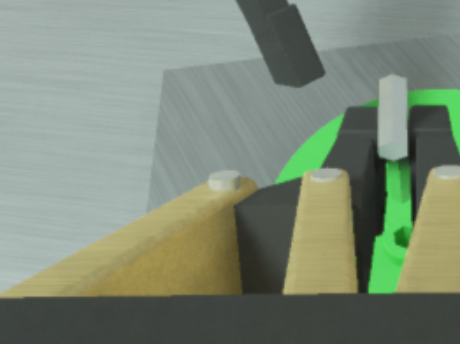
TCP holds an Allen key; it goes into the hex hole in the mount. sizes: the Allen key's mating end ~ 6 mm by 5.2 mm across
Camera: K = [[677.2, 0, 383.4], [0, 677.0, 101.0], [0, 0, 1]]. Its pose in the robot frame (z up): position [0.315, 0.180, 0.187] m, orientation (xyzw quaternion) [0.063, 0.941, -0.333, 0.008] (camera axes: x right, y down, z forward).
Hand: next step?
Twist the Allen key 7° counterclockwise, as seen from its tail end. Then push it straight in.
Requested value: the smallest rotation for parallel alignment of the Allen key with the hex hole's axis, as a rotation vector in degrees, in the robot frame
[0, -1, 0]
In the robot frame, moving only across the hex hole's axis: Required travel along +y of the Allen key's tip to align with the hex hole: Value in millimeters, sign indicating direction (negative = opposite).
0.2
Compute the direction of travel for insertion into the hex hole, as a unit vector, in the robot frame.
[0.00, 0.00, -1.00]
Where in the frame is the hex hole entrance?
(405, 237)
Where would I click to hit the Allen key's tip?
(402, 193)
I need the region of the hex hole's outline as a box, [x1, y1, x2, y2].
[393, 225, 417, 248]
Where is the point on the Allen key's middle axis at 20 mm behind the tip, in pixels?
(397, 144)
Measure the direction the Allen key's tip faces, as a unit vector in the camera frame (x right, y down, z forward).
[0.07, 0.62, 0.78]
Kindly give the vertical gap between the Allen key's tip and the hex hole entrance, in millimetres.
21.6
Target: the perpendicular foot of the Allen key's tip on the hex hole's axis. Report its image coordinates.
(402, 193)
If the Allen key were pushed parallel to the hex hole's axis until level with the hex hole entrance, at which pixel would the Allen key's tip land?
(405, 236)
